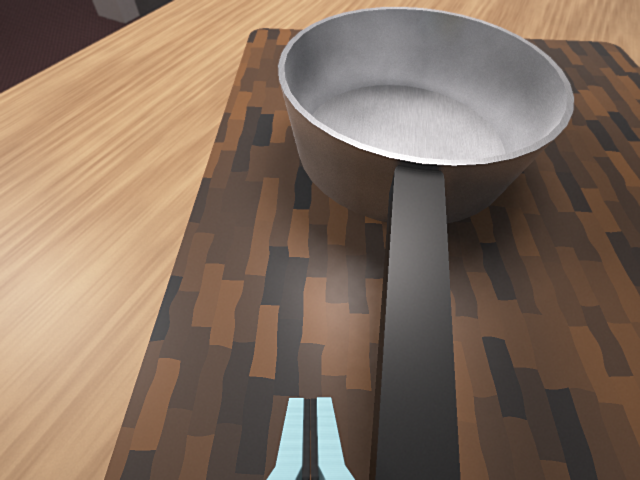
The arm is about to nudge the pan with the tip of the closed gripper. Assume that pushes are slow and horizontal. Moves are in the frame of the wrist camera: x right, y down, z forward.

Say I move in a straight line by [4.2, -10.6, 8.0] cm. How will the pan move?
It slides along with almost no turn.
